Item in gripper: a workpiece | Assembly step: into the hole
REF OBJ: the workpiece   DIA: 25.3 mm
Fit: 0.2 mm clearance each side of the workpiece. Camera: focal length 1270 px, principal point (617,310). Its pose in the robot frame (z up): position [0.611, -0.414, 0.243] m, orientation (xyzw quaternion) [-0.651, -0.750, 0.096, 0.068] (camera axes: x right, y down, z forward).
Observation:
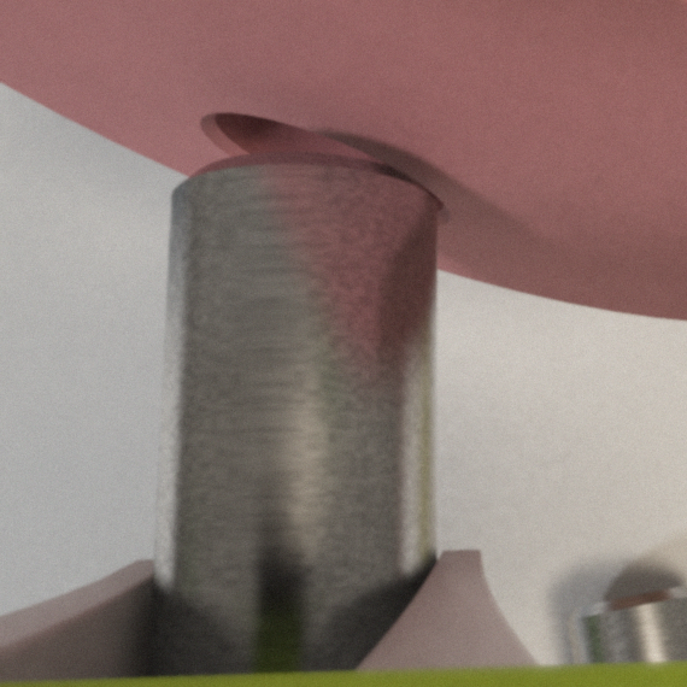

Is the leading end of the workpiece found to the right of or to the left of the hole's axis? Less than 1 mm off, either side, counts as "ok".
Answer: Left

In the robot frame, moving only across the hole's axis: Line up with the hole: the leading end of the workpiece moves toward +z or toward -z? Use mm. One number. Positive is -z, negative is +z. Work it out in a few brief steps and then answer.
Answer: Move to the right ≈ 1.3 mm, along [0.16, 0.93, -0.34]
Move further from the camera ≈ 11.7 mm, along [-0.06, -0.34, -0.94]
z: 1.3 × -0.34 + 11.7 × -0.94 = -11.4 mm
So: 11.4

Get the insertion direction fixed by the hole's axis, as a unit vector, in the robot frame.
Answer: [-0.99, 0.17, 0.00]

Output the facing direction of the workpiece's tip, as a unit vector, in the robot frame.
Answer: [-0.98, -0.17, 0.02]

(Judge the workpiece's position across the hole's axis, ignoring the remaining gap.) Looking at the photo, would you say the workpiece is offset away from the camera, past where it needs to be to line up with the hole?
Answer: No

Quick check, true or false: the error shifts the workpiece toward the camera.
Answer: True

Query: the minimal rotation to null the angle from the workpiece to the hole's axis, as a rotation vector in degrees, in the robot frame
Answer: [0, -1, -20]

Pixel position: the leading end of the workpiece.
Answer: (307,188)

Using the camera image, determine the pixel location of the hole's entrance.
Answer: (327,173)

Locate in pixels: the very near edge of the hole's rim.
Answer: (339,145)

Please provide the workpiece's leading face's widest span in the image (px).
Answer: 226

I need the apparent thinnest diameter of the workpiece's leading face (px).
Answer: 67

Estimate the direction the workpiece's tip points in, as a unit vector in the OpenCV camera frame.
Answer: [-0.03, -0.98, 0.21]

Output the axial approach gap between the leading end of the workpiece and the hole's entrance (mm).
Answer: 5.0

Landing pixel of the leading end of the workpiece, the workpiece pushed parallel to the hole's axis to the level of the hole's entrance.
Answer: (325,143)

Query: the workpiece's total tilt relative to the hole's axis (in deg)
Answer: 20
